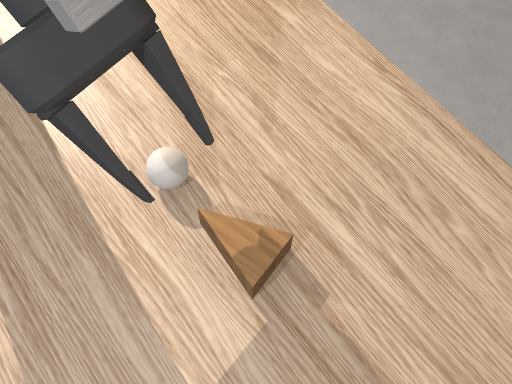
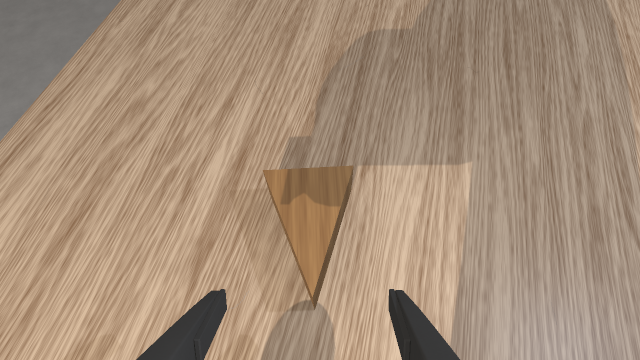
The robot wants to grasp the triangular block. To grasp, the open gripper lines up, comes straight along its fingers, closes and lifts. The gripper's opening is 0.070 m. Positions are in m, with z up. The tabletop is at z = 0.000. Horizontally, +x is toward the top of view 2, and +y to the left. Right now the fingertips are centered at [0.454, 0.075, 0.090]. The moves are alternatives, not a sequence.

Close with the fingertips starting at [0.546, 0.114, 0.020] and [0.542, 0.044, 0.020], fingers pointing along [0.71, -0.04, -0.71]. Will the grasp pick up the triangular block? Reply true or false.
true

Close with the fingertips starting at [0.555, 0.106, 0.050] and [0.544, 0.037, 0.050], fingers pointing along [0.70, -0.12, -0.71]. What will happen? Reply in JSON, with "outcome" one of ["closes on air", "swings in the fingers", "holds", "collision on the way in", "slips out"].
{"outcome": "closes on air"}

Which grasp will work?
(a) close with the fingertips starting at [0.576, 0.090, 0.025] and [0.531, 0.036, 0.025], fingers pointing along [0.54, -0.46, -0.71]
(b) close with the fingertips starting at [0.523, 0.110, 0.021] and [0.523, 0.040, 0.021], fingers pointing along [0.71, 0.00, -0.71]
(b)

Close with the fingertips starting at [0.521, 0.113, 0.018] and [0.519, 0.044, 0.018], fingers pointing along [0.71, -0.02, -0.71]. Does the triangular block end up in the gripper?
Yes

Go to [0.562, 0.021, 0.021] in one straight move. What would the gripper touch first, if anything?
The triangular block

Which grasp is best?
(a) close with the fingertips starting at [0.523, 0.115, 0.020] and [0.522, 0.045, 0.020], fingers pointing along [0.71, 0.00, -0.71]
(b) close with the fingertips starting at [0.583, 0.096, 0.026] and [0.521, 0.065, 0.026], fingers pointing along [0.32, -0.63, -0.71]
(a)

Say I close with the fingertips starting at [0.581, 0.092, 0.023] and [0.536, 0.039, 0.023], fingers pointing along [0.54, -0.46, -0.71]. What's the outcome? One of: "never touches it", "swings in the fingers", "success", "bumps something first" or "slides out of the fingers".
slides out of the fingers

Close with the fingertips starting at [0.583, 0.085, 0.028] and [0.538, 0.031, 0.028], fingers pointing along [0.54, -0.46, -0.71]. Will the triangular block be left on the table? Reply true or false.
true

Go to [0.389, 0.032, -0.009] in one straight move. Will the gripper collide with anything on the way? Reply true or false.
true

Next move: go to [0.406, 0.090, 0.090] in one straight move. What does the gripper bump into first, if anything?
Nothing
